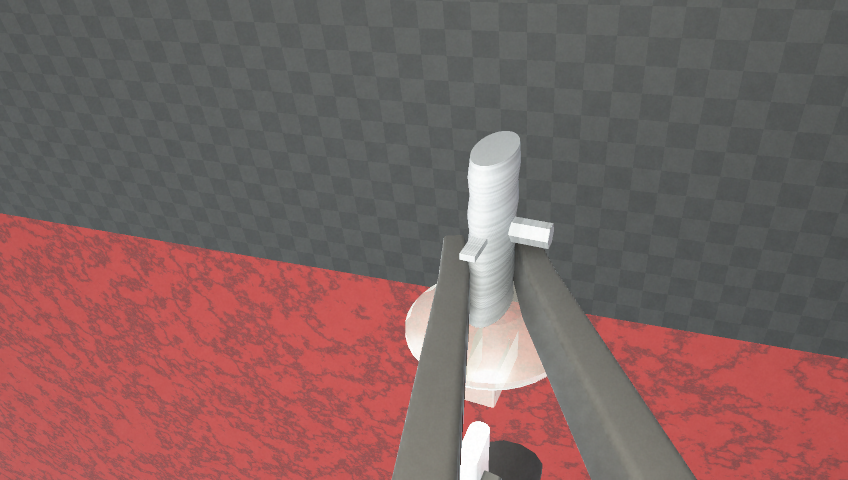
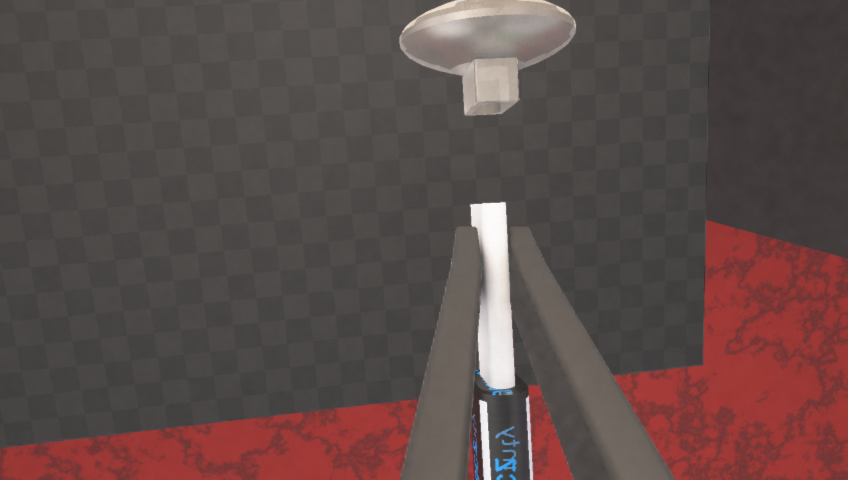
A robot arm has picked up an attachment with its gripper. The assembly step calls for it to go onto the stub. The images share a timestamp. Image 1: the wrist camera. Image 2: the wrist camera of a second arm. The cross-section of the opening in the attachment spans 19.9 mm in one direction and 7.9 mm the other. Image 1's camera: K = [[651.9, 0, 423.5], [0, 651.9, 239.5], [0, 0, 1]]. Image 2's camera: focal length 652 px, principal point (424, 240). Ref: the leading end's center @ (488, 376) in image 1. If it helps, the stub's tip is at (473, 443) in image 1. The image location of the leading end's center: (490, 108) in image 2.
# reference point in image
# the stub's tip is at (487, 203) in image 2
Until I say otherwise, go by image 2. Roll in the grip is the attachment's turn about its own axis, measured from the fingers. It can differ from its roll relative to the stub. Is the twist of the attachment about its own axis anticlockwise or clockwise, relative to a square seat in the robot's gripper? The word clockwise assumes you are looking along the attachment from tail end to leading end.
clockwise
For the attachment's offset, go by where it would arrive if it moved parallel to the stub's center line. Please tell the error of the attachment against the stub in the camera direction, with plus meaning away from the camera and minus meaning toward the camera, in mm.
+4.3 mm
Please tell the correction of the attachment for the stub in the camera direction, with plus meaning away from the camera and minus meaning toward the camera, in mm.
-4.3 mm
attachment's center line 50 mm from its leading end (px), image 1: (493, 225)
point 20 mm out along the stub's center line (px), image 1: (474, 395)
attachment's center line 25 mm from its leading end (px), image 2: (485, 13)
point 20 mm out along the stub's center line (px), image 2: (483, 126)
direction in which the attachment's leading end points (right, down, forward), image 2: [0.06, 1.00, 0.05]
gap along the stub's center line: 25.0 mm
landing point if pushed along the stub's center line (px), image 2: (495, 203)
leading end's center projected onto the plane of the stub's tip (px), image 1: (486, 437)
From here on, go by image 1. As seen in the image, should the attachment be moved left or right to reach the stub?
Left
